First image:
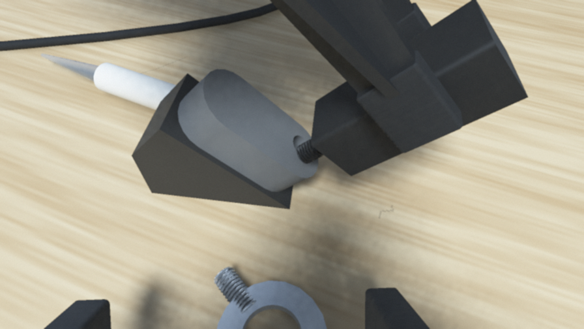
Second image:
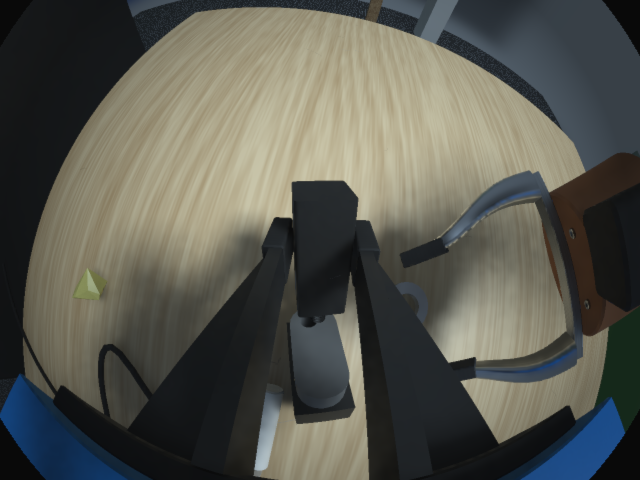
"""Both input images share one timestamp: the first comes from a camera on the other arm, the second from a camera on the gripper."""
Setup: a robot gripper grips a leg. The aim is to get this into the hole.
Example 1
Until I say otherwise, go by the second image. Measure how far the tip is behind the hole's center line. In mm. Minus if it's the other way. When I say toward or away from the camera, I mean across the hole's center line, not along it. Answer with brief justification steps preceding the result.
The second image: tip at [317, 317], hole at [308, 320]
The first image: tip at [303, 154], hole at [301, 145]
Let g be the gap along the axis, d the offset away from the second image's camera, and s the offset to the right in the second image
s ≈ 4.9 mm
In the second image it looks 1.6 mm out along the axis: 0.61 g + 0.79 d - 0.03 s = 1.6
In the first image it looks 3.3 mm across the axis (down is positive): 0.87 d + 0.48 s = 3.3
Solving: g = 1.5 mm, d = 1.1 mm
Final answer: 1.1
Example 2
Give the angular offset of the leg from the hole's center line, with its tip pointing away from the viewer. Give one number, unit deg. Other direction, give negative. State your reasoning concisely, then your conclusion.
Tip at [317, 317]
50 mm back along its center line: [320, 237]
If it were straight, that would be at [320, 237]
The difference has a component of 0.0 px away from the viewer
At about 1.31 px/mm, that's 0.0 / 1.31 = 0.0 mm
Its rear end leans asin(0.0 / 50) = 0° that way
Final answer: 0
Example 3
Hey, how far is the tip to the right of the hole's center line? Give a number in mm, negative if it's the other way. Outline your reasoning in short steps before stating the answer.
Tip at [317, 317], hole at [308, 320]
Gap along the axis ≈ 1.6 mm
Pushed straight in, it lands at [317, 319]
Its miss has a component of 9.3 px to the right
Scale that way ≈ 1.87 px/mm
Offset = 9.3 / 1.87 = 5.0 mm
Final answer: 5.0
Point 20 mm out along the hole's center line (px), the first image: [341, 123]
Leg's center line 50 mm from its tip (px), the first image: [427, 87]
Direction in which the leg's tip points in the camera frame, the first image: [-0.70, 0.38, 0.61]
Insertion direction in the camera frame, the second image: [-0.02, 0.87, 0.50]
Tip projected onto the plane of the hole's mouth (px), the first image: [300, 156]
